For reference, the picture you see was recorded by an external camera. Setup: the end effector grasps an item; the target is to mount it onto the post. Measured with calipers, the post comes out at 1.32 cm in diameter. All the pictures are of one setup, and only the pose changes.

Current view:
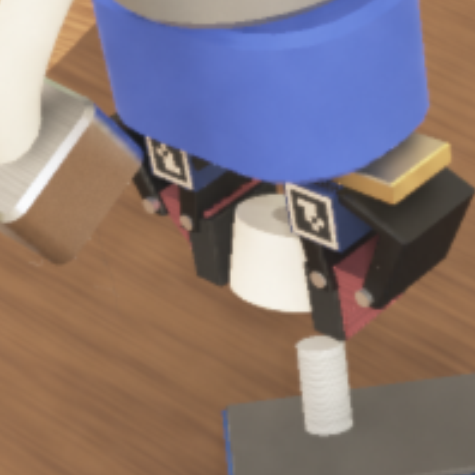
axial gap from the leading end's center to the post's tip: 18.6 mm

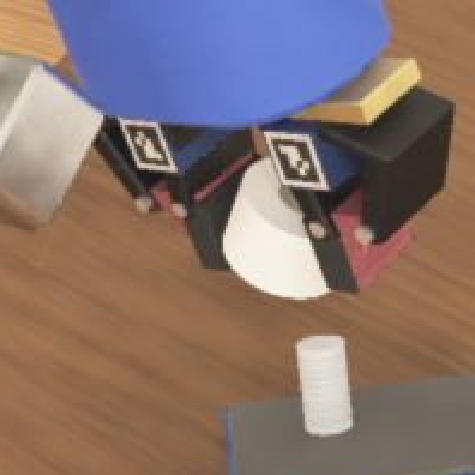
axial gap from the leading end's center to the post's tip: 28.3 mm

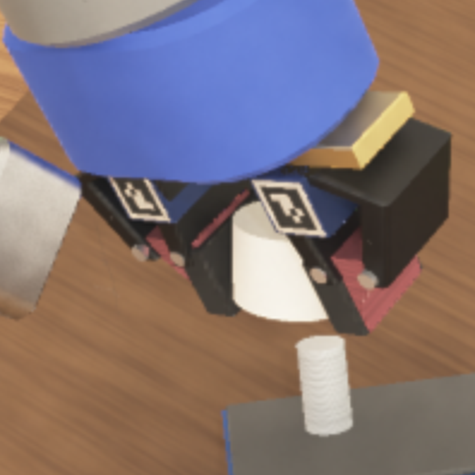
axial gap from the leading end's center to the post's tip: 24.3 mm

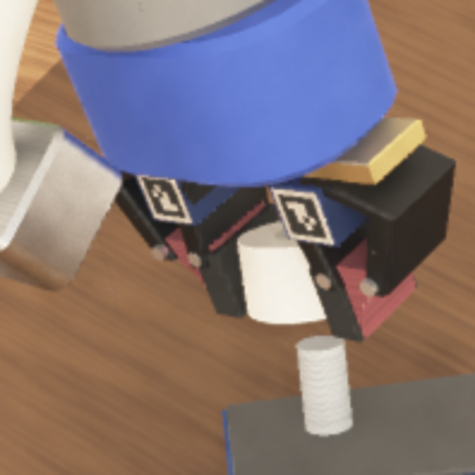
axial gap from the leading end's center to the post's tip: 11.5 mm

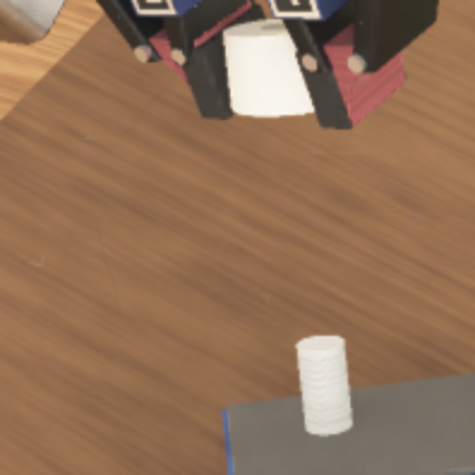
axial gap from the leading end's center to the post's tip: 68.3 mm

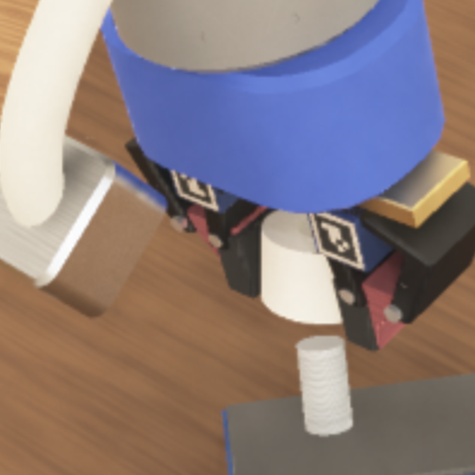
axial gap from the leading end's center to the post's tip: 13.0 mm
